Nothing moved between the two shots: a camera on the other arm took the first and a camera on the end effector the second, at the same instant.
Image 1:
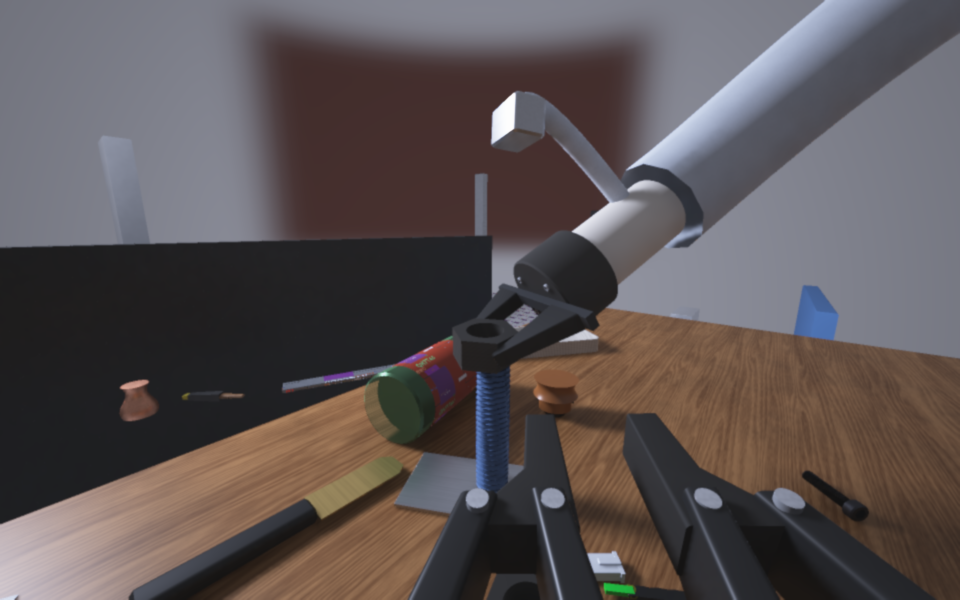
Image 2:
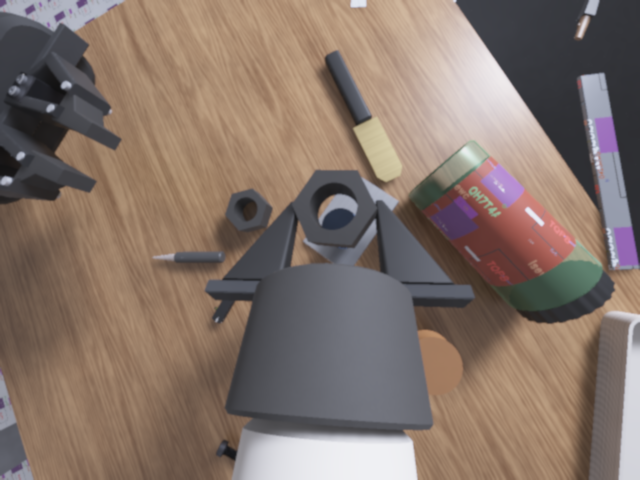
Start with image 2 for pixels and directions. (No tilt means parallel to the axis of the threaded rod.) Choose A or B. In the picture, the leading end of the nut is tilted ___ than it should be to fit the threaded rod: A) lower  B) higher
A
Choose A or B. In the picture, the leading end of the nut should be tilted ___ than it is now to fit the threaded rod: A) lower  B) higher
B
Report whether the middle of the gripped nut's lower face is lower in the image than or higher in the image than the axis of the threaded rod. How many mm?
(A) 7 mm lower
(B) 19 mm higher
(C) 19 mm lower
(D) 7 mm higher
D
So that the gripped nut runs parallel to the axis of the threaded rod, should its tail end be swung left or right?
right
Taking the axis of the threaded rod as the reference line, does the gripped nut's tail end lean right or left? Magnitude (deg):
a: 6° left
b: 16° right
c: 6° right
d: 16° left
a
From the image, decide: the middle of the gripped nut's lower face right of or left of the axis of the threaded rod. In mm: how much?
left, 1 mm
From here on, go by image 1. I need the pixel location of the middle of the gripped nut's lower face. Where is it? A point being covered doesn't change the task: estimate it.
(485, 358)
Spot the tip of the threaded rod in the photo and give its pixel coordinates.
(493, 361)
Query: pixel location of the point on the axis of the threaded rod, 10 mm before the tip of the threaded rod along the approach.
(493, 347)
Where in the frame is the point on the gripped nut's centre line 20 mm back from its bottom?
(485, 330)
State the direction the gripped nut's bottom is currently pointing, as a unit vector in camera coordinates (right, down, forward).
[0.00, 0.95, 0.31]
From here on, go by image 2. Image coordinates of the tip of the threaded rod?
(340, 226)
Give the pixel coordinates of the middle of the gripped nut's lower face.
(338, 214)
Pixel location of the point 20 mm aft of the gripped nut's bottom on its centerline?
(332, 206)
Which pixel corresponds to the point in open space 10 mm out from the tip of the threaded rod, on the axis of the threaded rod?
(339, 224)
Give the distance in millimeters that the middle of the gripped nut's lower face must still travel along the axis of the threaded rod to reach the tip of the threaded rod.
3 mm
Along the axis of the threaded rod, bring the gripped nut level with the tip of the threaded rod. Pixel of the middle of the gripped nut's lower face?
(338, 215)
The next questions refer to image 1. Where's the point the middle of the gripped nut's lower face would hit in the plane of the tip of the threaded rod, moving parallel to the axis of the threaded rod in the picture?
(485, 362)
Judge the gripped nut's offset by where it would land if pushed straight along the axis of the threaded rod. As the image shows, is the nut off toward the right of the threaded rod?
No
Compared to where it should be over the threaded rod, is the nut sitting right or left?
left
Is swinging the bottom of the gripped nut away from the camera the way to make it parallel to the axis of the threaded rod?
no
